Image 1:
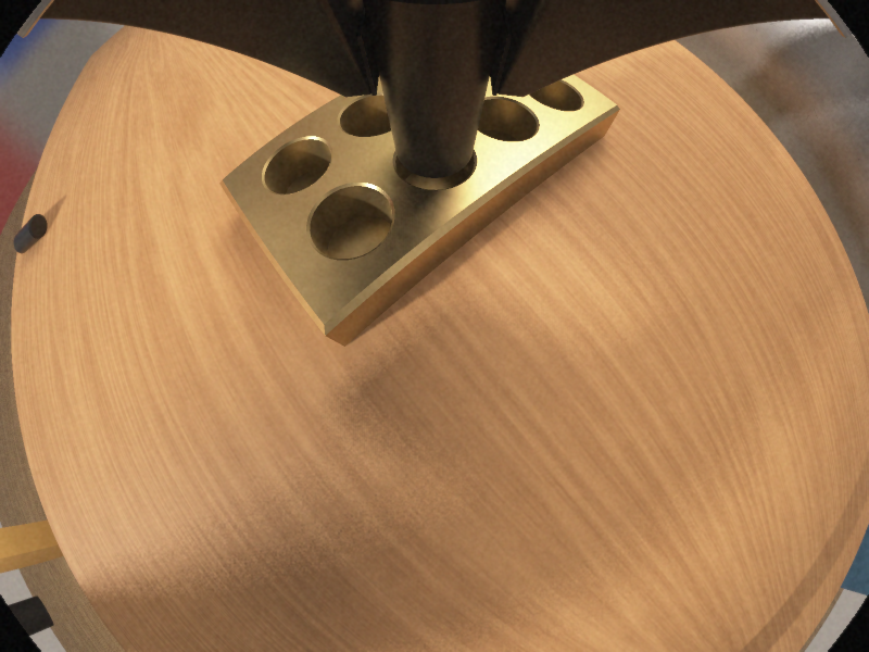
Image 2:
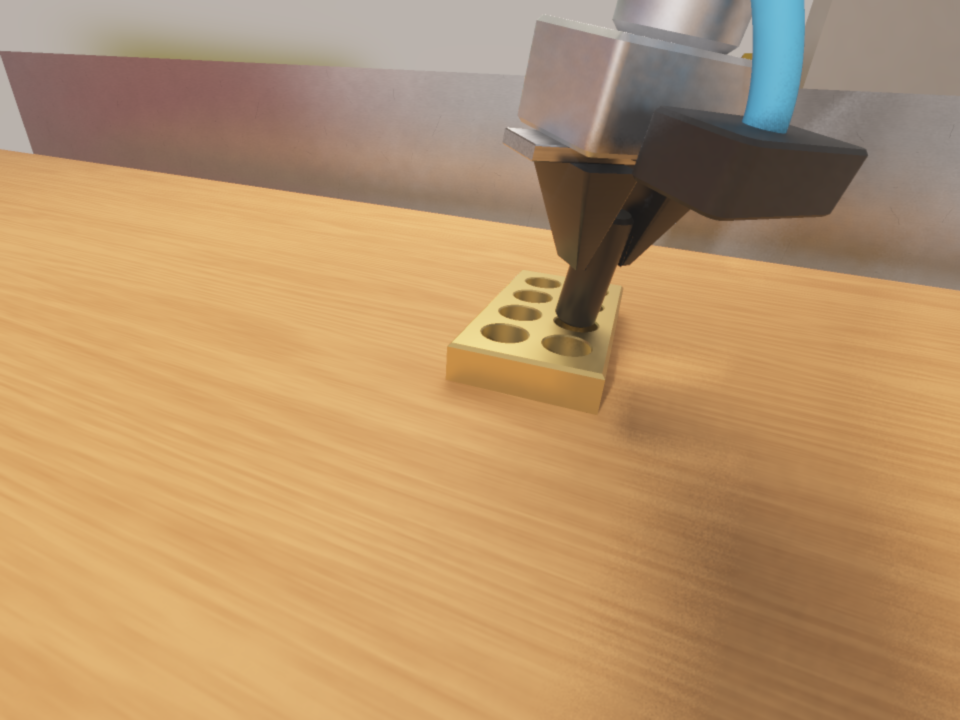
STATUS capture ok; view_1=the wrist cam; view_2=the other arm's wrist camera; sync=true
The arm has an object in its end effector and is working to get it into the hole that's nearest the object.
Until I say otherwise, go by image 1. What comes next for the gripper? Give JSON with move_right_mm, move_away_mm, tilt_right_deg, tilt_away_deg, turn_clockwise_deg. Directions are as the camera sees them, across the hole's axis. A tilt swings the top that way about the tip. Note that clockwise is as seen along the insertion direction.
{"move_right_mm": 0.1, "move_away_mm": -2.0, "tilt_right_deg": 0, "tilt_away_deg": 12, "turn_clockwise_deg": 0}

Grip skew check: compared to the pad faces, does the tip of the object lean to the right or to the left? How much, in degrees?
0°
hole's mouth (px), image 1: [435, 157]
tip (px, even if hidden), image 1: [434, 148]
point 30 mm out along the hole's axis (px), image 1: [434, 74]
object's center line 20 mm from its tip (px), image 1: [434, 107]
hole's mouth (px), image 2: [576, 322]
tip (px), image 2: [574, 318]
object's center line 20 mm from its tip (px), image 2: [585, 285]
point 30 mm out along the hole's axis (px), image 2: [585, 268]
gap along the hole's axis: 0.21 cm
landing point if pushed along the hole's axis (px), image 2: [573, 321]
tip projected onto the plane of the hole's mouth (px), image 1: [434, 153]

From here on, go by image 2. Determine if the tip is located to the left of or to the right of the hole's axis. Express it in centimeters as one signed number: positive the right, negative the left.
-0.15

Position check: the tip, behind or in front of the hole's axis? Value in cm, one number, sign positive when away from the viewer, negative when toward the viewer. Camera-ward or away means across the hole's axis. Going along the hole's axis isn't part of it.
0.13
